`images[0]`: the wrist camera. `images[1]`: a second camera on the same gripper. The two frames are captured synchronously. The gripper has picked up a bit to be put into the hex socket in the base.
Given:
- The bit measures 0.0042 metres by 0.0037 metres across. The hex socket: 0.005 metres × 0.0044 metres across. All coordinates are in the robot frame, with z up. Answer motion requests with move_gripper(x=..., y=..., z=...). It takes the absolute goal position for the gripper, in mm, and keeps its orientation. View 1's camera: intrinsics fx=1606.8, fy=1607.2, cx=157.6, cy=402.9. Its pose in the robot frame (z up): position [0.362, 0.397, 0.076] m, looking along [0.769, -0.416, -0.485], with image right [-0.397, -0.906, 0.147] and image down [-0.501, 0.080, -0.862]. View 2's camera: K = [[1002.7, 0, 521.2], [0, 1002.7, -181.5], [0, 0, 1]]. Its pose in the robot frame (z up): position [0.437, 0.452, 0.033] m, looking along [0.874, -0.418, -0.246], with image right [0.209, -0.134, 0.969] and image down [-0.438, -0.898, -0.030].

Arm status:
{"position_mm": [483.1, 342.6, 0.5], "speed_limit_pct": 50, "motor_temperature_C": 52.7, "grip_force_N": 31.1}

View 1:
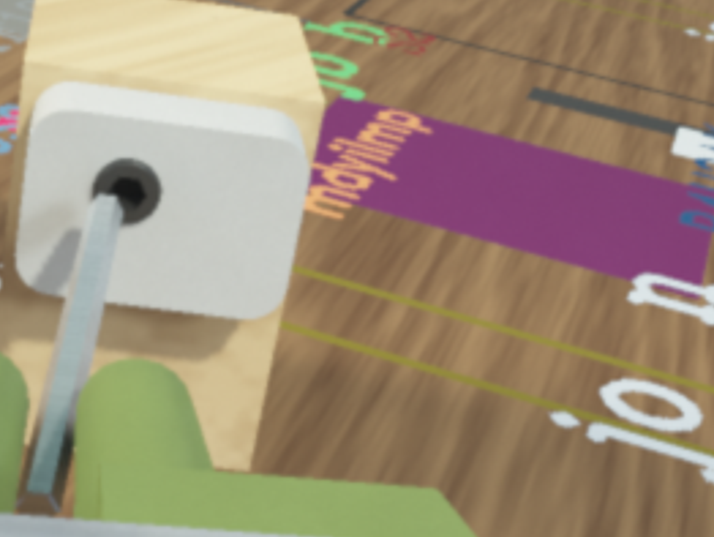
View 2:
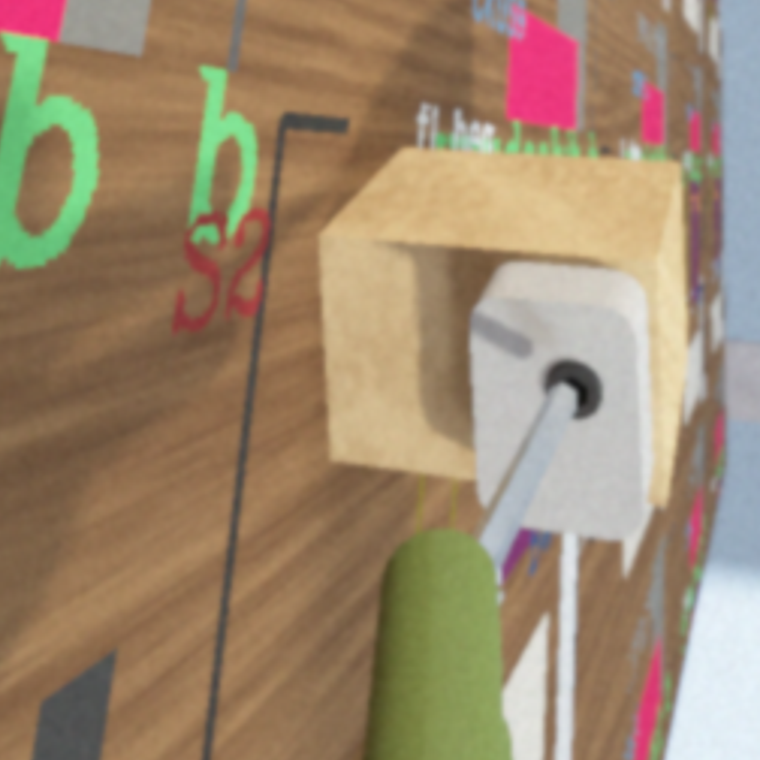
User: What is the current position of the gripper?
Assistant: [483.1, 342.6, 0.5]

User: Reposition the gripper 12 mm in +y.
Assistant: move_gripper(x=483.1, y=354.6, z=0.5)

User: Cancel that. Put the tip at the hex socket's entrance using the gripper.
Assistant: move_gripper(x=486.8, y=338.3, z=0.7)
